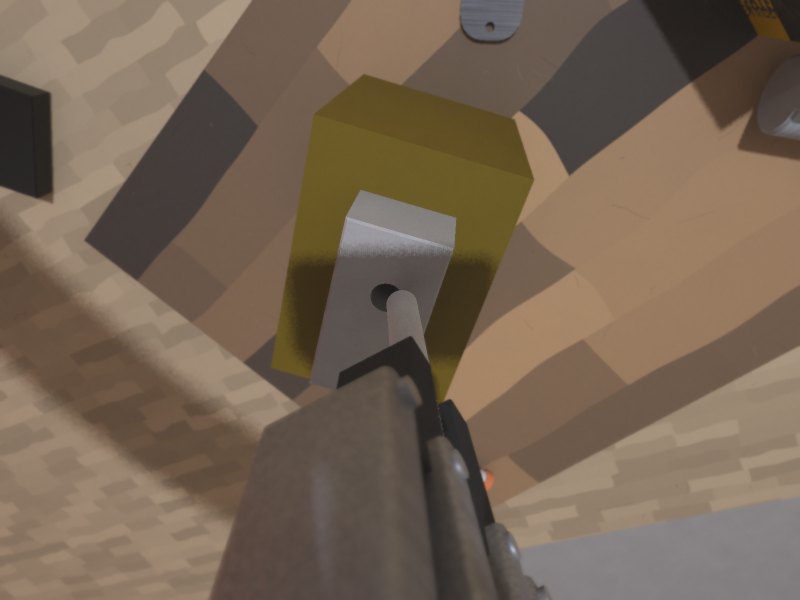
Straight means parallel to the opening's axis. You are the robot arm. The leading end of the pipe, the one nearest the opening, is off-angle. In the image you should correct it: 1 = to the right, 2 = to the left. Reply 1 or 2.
1

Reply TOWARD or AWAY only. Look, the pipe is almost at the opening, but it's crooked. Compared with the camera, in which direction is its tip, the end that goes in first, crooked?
AWAY

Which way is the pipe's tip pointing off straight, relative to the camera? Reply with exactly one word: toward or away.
away

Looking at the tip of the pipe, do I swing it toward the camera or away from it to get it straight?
Toward

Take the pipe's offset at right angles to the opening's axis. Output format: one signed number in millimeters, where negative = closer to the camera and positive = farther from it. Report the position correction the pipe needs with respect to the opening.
3.5

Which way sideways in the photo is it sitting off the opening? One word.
right
